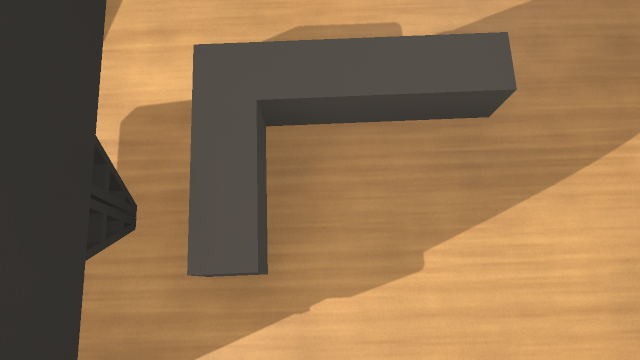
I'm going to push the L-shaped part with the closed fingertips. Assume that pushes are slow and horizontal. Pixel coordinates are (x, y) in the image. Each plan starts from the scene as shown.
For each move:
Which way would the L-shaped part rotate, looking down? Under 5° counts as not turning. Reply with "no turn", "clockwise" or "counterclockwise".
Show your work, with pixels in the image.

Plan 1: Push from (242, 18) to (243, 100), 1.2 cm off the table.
Center of mass: (311, 118)
Looking along the push, its line passes 3.4 cm right of the center of mass.
Pushing on the right turns it counterclockwise.
Answer: counterclockwise

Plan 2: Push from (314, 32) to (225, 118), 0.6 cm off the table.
Center of mass: (311, 118)
Looking along the push, its line passes 3.6 cm right of the center of mass.
Pushing on the right turns it counterclockwise.
Answer: counterclockwise

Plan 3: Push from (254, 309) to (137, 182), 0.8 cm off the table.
Center of mass: (311, 118)
Looking along the push, its line passes 8.2 cm left of the center of mass.
Pushing on the left turns it clockwise.
Answer: clockwise
